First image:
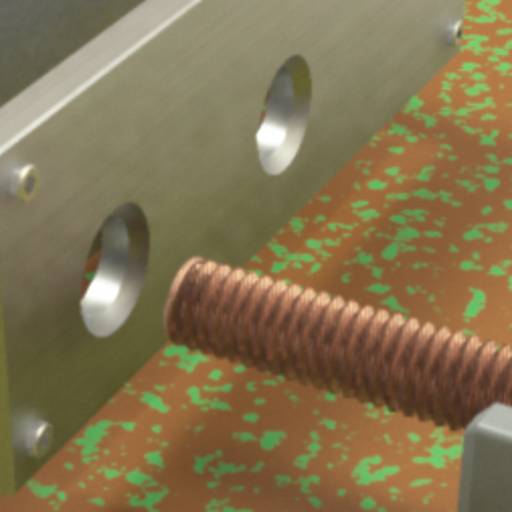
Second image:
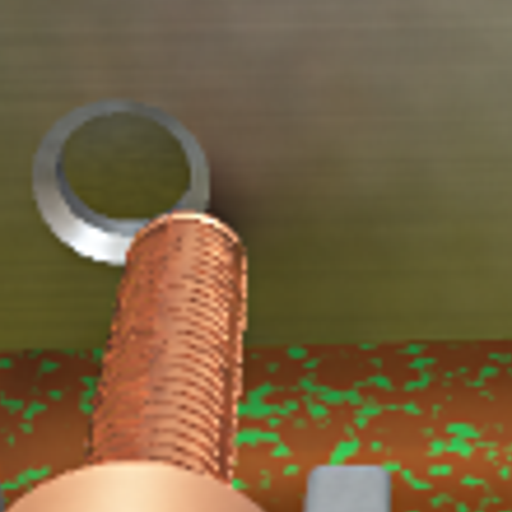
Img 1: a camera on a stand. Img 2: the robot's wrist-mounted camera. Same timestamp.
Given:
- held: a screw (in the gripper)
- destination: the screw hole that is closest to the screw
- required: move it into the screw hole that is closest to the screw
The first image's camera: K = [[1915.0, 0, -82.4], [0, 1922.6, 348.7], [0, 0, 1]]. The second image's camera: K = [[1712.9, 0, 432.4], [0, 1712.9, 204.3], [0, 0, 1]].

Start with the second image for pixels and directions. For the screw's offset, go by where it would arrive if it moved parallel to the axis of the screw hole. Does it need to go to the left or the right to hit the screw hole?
left

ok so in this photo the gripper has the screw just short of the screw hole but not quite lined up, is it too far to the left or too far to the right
too far to the right

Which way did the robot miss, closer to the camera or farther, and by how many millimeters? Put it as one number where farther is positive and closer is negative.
+4.2 mm

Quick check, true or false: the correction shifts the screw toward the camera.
True

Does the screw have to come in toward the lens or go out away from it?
in

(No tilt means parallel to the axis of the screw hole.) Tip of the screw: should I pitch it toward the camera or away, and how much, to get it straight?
Away, 2°

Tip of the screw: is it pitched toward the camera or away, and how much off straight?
Toward, 2°

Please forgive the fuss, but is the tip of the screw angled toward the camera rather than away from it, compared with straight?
Yes
